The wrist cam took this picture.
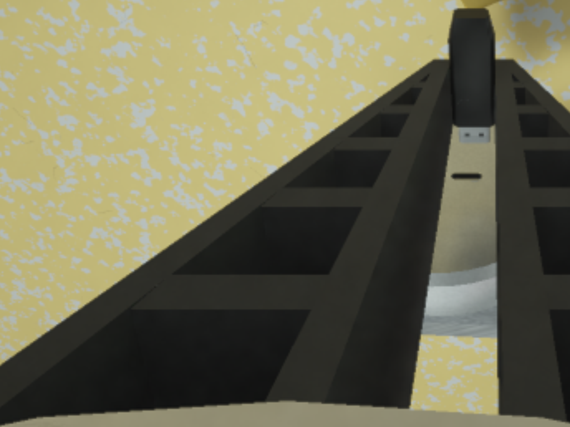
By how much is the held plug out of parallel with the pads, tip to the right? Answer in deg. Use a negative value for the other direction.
0
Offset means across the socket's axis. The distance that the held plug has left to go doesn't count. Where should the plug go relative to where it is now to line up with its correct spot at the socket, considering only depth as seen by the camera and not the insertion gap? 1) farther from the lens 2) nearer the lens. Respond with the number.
1
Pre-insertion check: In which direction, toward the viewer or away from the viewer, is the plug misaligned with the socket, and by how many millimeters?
Toward the viewer, 4.2 mm
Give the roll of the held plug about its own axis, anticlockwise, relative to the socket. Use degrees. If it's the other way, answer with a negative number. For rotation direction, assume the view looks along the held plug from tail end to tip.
+3
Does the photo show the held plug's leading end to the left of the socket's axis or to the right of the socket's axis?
right
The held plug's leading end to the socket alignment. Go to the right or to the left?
left
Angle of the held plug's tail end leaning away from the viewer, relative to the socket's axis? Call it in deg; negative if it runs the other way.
-10
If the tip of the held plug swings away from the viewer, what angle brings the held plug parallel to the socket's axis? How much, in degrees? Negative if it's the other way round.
-10
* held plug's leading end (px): (474, 140)
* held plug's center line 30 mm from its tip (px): (471, 46)
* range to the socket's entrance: 13.9 cm
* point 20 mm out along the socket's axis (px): (463, 116)
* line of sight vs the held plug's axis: 44 deg
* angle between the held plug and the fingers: 71 deg
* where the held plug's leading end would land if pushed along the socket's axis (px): (476, 185)
